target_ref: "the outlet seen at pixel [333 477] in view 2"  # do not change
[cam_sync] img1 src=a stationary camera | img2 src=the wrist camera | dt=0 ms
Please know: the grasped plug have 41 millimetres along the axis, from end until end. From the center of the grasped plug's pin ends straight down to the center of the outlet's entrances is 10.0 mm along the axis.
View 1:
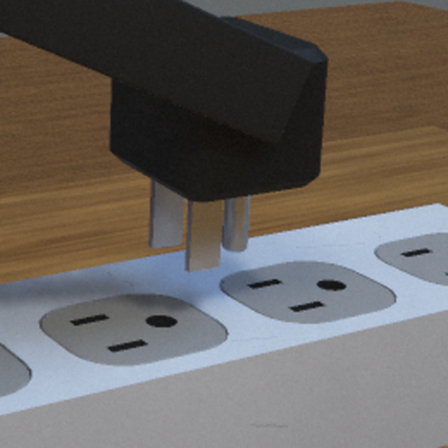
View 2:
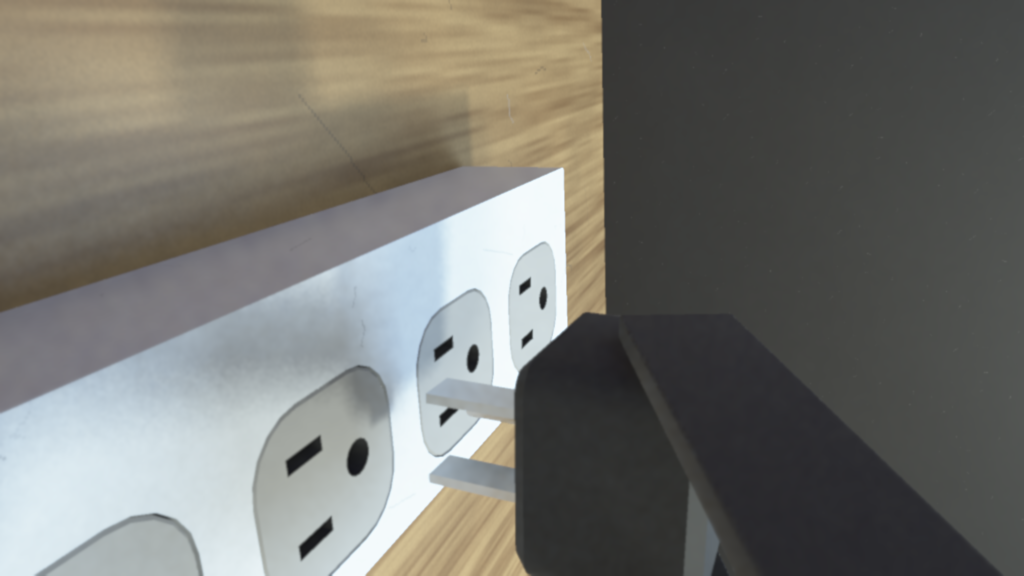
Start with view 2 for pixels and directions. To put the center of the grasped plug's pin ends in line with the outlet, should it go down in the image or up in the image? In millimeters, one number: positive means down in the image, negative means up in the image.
11.8

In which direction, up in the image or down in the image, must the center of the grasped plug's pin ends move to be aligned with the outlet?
down
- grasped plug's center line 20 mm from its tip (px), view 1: (212, 148)
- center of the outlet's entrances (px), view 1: (133, 327)
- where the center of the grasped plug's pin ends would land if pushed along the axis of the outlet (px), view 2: (397, 406)
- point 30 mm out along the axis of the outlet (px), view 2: (533, 520)

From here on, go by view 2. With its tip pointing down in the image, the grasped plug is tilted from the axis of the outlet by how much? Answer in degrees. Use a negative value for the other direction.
-1

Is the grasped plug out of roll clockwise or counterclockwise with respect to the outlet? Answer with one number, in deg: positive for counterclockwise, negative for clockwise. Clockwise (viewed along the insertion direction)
-2
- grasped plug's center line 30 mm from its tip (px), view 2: (644, 451)

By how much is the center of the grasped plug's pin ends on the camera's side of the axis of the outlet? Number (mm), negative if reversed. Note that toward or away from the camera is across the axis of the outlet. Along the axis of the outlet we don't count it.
-12.9

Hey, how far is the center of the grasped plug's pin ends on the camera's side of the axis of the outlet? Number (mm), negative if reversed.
-12.9
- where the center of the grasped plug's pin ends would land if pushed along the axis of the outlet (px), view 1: (205, 305)
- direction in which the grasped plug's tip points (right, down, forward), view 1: [-0.03, 0.97, 0.25]
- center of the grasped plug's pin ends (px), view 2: (452, 415)
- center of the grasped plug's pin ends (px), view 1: (207, 253)
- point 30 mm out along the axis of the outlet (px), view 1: (138, 163)

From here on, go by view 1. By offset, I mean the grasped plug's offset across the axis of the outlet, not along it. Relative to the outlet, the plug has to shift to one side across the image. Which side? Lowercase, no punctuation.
left
